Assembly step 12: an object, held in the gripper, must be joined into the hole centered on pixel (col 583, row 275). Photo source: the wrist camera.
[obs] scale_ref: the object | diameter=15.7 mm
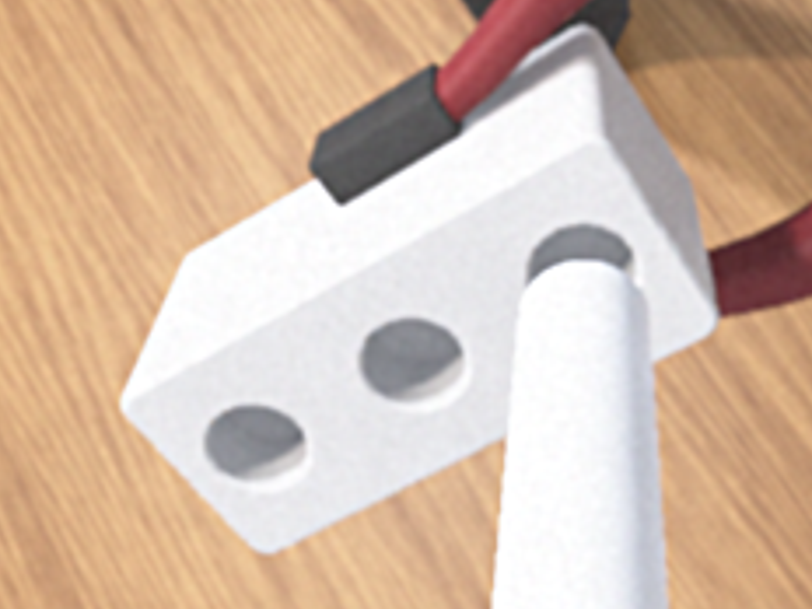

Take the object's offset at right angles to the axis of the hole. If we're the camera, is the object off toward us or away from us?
toward us

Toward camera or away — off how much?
13 mm toward the camera.

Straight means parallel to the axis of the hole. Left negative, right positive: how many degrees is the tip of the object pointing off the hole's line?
2°
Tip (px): (585, 318)
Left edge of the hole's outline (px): (528, 277)
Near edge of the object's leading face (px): (582, 261)
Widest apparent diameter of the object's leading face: 129 px
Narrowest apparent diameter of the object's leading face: 109 px
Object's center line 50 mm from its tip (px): (581, 603)
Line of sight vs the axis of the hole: 30 degrees
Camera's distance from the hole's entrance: 20.4 cm
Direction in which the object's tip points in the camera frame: [0.04, -0.53, 0.85]
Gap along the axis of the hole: 33 mm
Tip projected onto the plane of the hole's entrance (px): (579, 196)
